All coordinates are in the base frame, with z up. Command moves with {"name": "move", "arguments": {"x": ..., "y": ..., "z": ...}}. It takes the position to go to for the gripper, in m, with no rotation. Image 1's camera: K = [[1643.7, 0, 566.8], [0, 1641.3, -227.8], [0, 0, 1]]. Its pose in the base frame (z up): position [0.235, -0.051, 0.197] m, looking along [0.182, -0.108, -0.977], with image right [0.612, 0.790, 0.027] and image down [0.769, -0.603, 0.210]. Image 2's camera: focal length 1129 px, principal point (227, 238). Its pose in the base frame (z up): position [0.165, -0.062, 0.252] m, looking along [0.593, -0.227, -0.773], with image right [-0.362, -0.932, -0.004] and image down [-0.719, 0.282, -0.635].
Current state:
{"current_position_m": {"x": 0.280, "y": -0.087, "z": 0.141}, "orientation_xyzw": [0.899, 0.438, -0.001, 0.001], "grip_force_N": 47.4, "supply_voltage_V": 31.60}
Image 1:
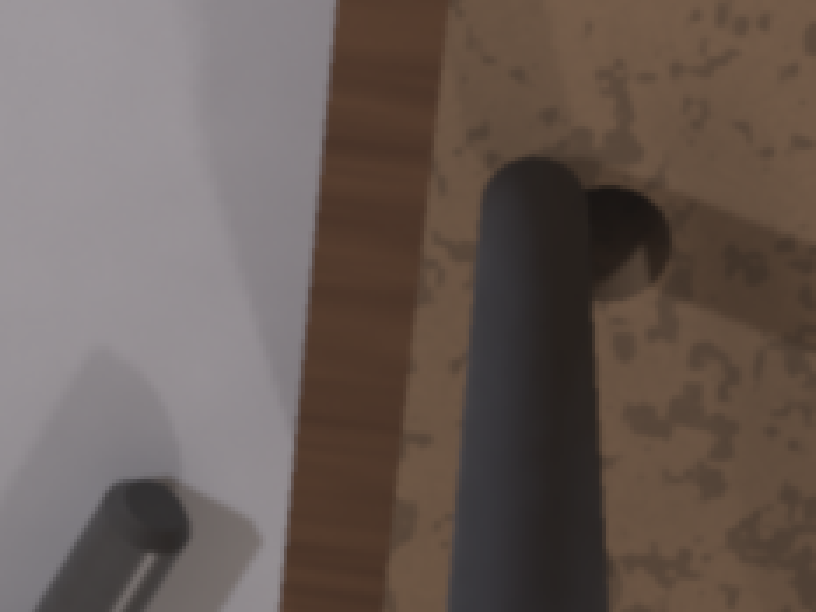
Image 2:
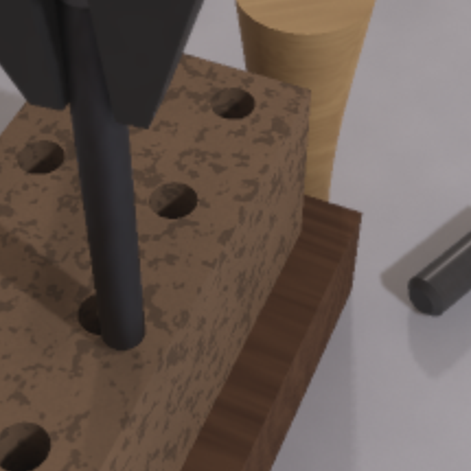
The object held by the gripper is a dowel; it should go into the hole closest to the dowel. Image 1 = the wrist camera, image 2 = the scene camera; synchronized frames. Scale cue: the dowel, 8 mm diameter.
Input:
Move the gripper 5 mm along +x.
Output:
{"name": "move", "arguments": {"x": 0.285, "y": -0.087, "z": 0.141}}
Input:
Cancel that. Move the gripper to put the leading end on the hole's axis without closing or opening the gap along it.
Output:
{"name": "move", "arguments": {"x": 0.287, "y": -0.085, "z": 0.141}}
